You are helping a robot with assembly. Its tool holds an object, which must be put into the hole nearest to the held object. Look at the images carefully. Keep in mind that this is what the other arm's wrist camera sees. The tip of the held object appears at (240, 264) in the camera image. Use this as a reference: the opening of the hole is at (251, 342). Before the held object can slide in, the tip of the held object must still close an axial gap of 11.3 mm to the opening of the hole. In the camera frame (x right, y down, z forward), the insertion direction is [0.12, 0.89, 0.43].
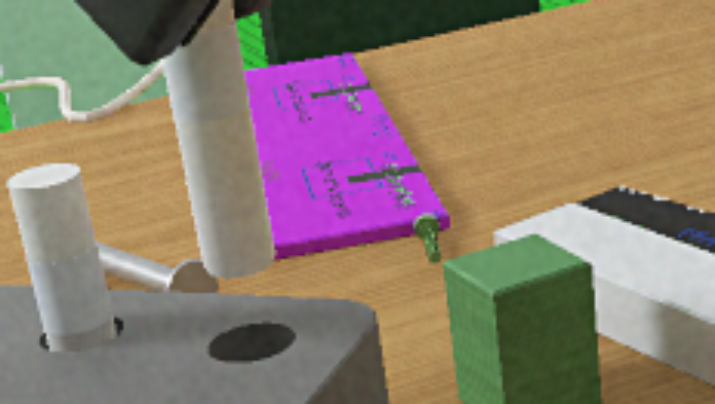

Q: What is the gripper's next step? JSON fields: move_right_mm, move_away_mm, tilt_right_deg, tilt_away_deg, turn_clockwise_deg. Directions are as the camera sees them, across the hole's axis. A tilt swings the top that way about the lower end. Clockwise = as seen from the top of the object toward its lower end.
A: {"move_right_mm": -0.4, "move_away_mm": -0.9, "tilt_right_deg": 0, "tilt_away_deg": 0, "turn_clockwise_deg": 0}
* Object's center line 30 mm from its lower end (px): (200, 48)
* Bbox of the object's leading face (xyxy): [208, 251, 272, 278]
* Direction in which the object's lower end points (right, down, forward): [0.12, 0.89, 0.43]
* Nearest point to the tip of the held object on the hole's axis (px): (237, 267)
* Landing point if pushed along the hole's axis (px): (254, 339)
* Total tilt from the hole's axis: 0 degrees
